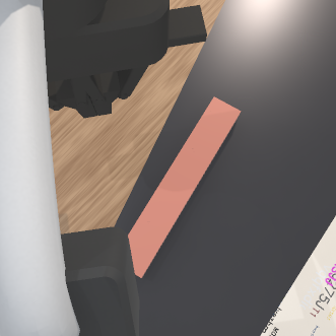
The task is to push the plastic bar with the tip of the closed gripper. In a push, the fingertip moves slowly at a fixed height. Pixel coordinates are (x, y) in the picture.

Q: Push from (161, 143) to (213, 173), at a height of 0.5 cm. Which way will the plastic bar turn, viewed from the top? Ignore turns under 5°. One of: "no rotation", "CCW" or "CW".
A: CW
